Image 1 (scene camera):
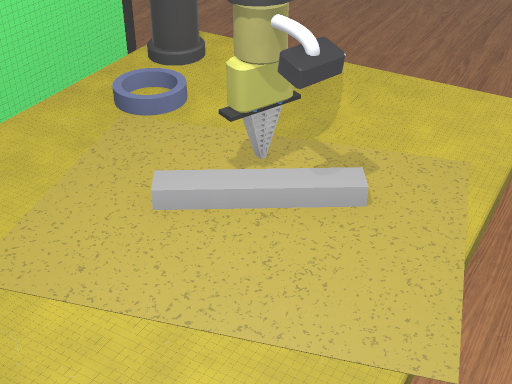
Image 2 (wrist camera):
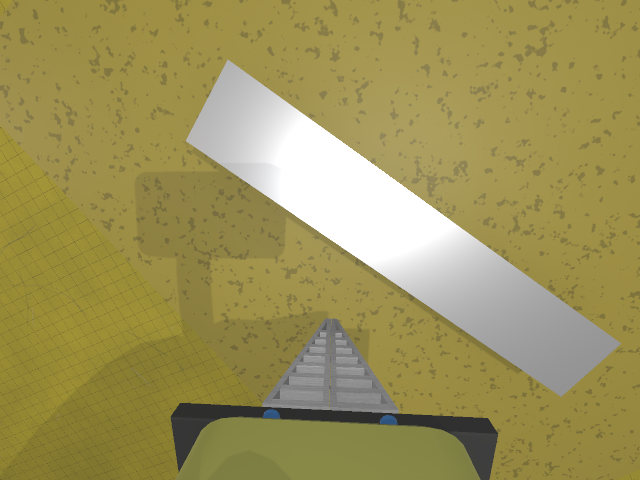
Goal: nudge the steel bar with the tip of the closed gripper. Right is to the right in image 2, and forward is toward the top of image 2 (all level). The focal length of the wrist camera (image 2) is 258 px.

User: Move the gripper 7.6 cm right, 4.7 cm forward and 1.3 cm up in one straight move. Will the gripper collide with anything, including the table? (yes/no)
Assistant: yes
